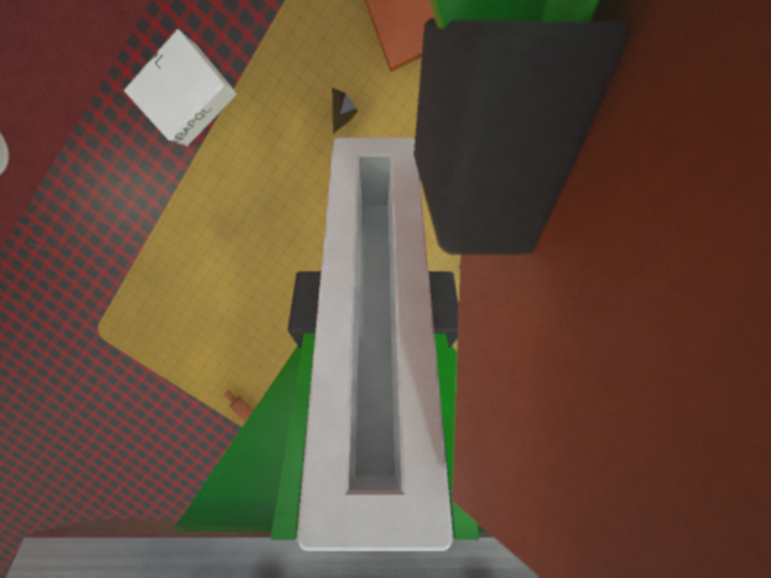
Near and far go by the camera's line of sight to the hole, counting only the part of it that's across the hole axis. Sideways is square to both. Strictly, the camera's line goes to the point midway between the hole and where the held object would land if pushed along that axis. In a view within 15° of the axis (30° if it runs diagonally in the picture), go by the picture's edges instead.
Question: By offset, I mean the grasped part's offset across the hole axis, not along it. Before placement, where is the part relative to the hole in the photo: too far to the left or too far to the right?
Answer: It's too far to the right.
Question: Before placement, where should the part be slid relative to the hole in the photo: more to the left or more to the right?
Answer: It should be slid more to the left.
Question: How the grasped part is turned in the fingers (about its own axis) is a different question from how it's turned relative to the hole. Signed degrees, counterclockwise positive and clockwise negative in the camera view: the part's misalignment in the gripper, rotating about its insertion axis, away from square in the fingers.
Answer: -9°
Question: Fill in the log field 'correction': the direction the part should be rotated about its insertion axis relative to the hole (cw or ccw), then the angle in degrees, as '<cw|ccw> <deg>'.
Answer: ccw 9
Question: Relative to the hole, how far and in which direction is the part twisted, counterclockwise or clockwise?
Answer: It's twisted 9° clockwise.
